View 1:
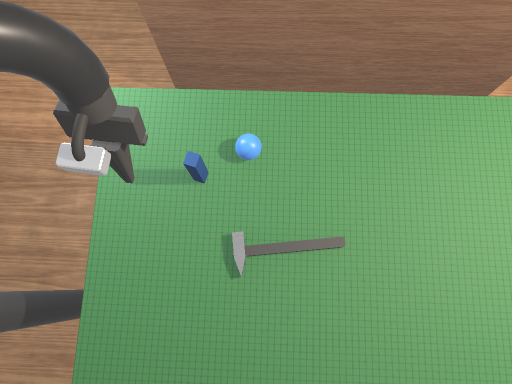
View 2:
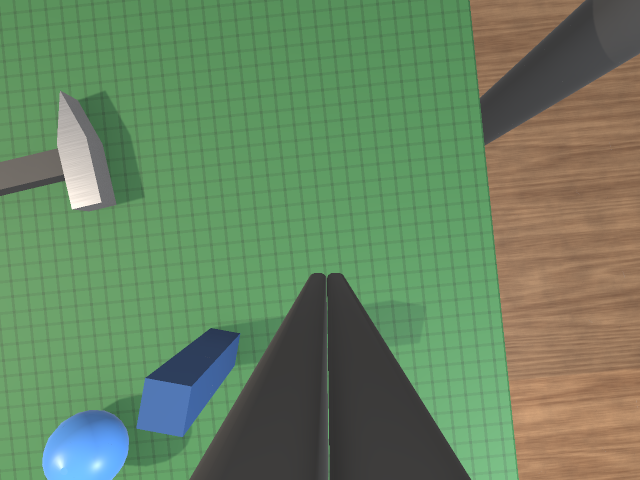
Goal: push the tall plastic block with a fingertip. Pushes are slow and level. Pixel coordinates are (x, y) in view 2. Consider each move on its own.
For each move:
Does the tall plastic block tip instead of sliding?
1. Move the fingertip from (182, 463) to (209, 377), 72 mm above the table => Yes
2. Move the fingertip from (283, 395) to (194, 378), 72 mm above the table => Yes
